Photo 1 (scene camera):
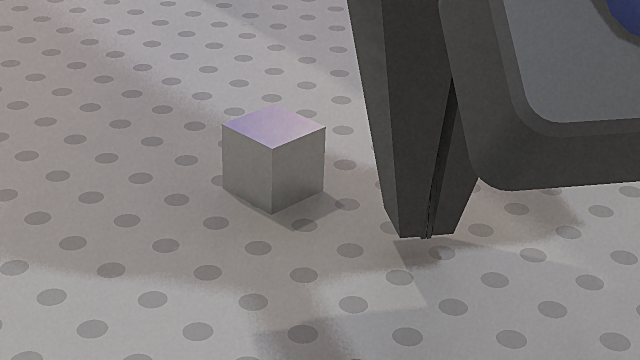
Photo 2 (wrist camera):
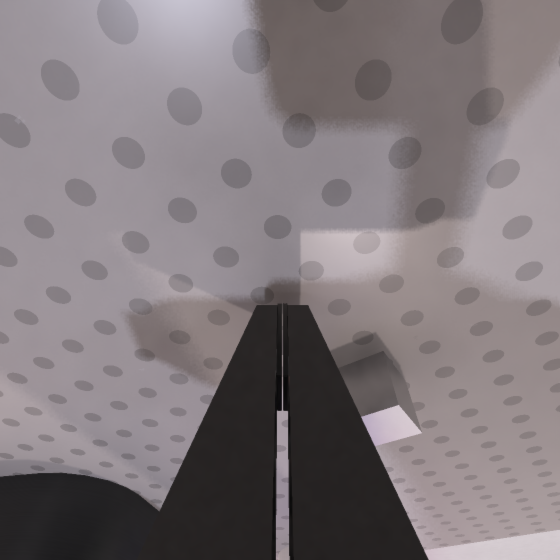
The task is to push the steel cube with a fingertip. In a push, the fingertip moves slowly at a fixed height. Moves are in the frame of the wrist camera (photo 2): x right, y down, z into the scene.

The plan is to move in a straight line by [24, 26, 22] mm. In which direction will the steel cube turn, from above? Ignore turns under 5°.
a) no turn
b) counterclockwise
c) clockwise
b

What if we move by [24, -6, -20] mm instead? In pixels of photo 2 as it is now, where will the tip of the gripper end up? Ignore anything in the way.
[383, 307]
